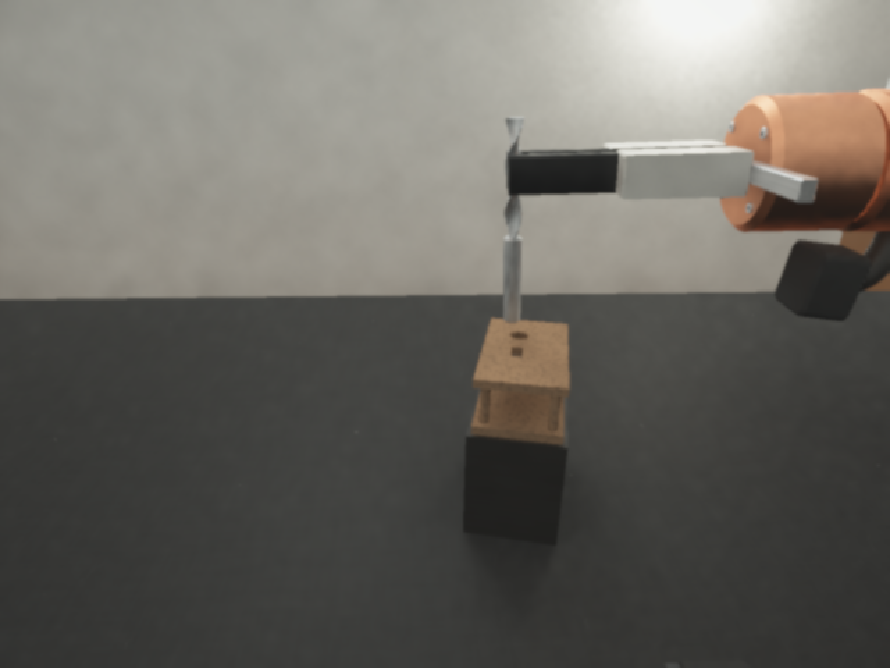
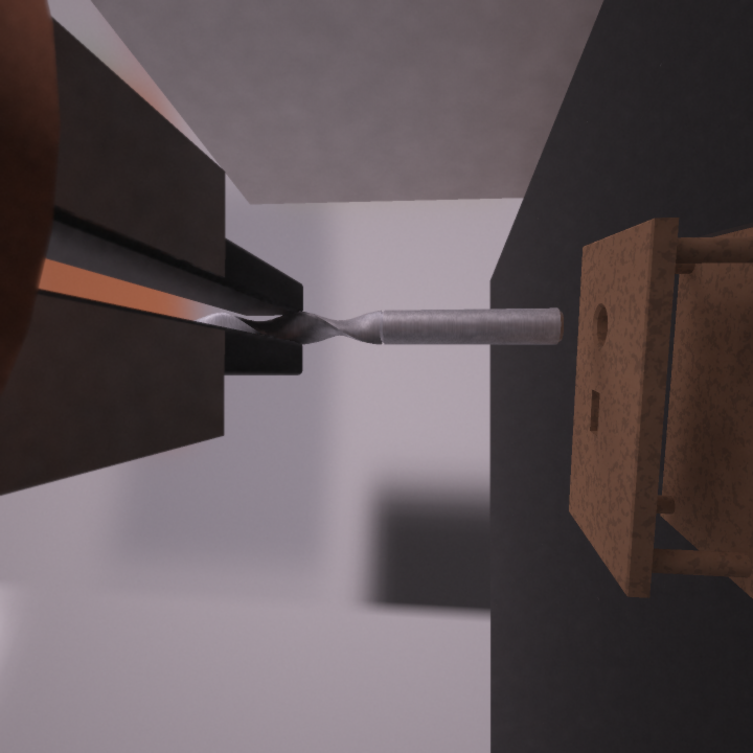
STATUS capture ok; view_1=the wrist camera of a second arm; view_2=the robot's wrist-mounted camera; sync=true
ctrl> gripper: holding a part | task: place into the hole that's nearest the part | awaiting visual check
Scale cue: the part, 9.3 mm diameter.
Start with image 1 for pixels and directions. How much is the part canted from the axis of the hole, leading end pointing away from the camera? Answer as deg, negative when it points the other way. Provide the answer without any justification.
+1
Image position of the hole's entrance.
[519, 334]
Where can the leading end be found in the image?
[511, 320]
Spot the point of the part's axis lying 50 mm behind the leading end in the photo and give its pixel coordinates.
[513, 229]
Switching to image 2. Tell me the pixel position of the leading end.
[560, 326]
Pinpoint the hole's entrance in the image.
[599, 326]
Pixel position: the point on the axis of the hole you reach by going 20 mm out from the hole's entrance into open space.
[516, 326]
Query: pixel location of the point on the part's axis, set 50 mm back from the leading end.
[368, 327]
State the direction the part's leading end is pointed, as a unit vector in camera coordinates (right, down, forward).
[0.99, 0.01, -0.15]
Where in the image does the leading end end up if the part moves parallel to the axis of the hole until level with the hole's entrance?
[593, 326]
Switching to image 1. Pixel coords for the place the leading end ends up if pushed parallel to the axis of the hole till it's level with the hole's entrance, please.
[510, 334]
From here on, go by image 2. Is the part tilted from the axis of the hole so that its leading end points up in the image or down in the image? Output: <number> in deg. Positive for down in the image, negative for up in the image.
-1
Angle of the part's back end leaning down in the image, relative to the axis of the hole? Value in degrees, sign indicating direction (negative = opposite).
+1
